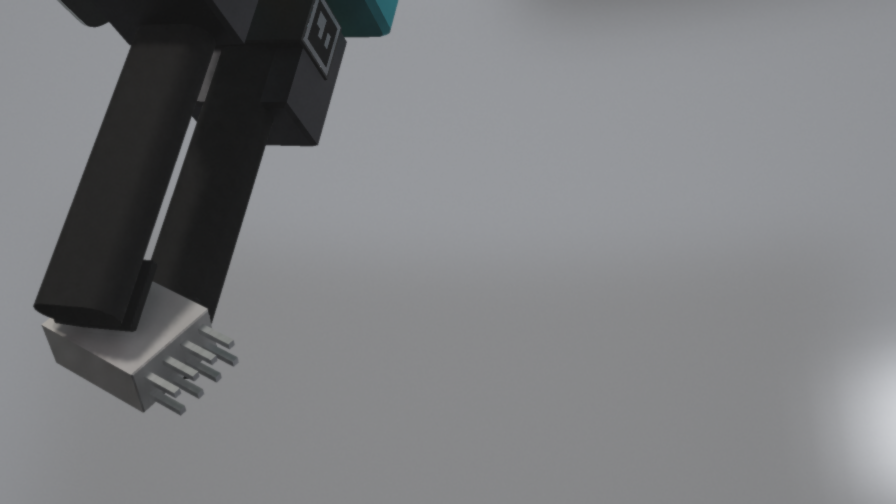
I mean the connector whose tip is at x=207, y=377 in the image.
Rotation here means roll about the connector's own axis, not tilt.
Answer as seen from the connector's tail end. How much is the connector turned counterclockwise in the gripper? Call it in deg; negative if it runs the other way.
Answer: 26
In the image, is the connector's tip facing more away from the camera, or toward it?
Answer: Toward
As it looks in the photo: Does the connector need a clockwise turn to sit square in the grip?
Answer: No
